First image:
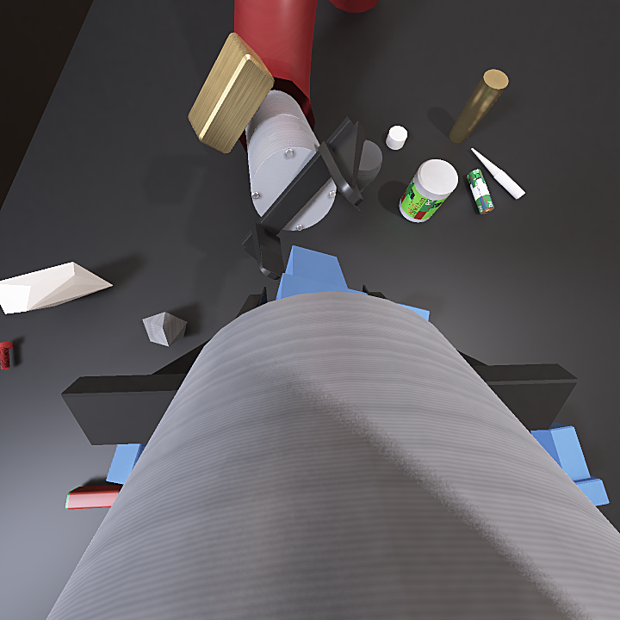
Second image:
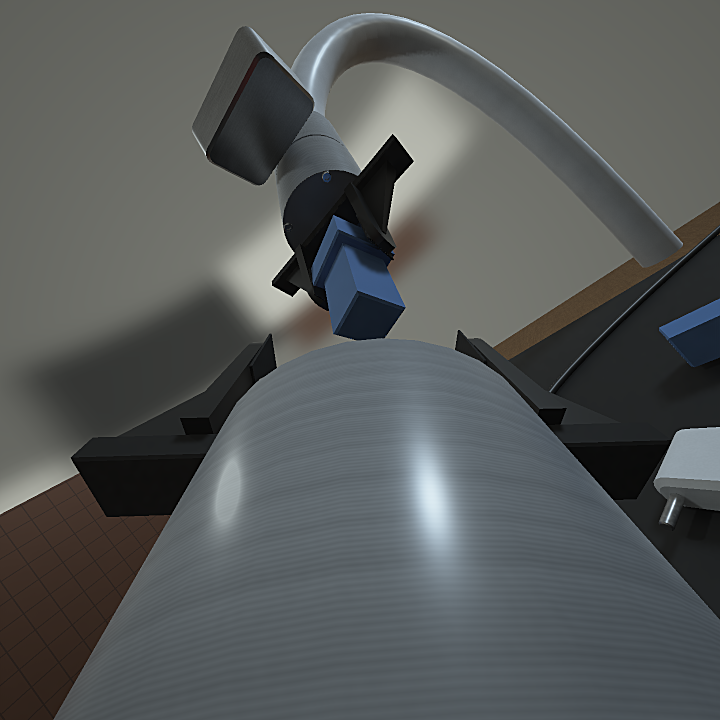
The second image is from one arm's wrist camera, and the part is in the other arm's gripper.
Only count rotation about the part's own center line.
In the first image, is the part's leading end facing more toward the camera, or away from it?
away

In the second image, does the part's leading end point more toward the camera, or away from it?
toward

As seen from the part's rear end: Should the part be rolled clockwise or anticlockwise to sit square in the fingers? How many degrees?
anticlockwise, 17 degrees

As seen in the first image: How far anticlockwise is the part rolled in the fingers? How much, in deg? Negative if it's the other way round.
-17

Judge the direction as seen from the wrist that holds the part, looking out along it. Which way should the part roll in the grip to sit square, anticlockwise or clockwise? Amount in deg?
anticlockwise, 17 degrees

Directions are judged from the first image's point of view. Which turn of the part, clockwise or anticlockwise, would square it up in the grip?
anticlockwise
